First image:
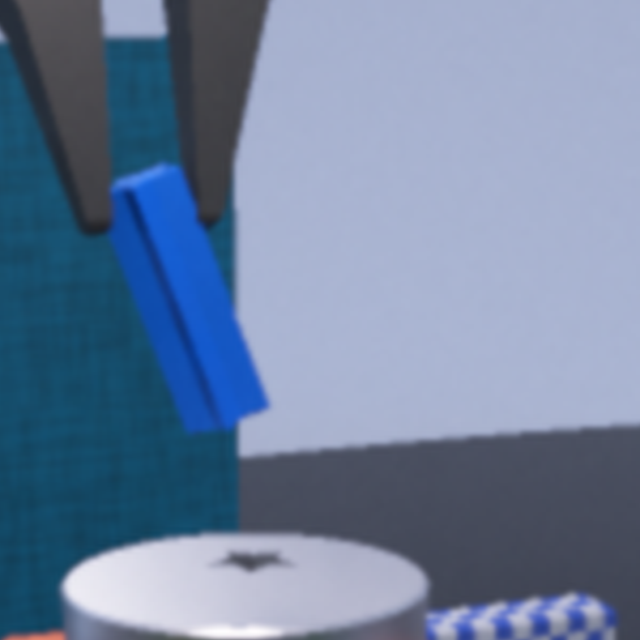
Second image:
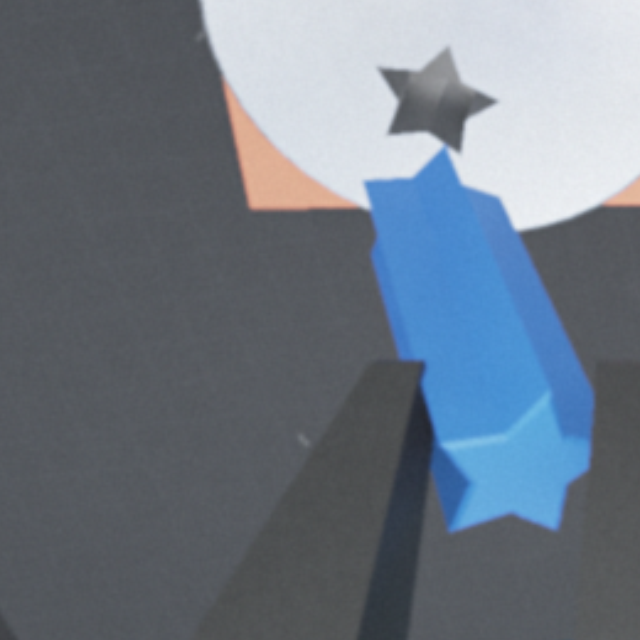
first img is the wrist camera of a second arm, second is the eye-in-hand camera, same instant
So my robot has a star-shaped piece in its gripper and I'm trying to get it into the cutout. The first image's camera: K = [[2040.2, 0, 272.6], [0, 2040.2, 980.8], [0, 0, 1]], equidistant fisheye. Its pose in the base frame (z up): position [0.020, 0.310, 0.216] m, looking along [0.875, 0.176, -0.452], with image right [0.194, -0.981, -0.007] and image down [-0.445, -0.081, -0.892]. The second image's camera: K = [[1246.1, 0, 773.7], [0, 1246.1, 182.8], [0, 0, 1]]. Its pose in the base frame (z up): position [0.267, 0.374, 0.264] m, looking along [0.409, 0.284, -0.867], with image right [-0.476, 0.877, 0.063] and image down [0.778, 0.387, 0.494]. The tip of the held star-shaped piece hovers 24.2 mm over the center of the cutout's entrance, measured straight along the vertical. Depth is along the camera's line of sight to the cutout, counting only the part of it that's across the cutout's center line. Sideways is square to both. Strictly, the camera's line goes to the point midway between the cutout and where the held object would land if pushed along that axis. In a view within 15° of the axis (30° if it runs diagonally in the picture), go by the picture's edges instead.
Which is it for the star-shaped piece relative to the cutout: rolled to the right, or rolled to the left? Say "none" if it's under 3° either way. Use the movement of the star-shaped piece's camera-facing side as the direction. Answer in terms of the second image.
none

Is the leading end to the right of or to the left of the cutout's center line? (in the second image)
Right

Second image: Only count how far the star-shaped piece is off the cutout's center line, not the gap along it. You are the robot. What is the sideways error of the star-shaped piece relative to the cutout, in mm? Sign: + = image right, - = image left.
+3.2 mm

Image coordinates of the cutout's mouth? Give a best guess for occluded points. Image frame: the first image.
[252, 560]

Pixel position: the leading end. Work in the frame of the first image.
[230, 418]

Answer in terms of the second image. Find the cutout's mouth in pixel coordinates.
[434, 101]

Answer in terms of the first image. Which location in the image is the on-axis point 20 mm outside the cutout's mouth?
[251, 442]

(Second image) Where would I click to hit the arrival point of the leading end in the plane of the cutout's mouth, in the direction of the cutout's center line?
[463, 102]

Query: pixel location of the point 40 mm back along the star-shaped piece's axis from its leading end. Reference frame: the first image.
[142, 190]

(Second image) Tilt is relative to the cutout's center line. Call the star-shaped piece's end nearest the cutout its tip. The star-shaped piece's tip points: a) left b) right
a

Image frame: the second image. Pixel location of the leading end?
[427, 206]

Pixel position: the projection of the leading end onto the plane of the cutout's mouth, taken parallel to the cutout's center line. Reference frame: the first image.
[232, 561]

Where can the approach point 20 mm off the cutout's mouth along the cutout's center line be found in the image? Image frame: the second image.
[401, 184]

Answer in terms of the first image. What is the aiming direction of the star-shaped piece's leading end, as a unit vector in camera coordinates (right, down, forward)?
[0.33, 0.80, 0.50]
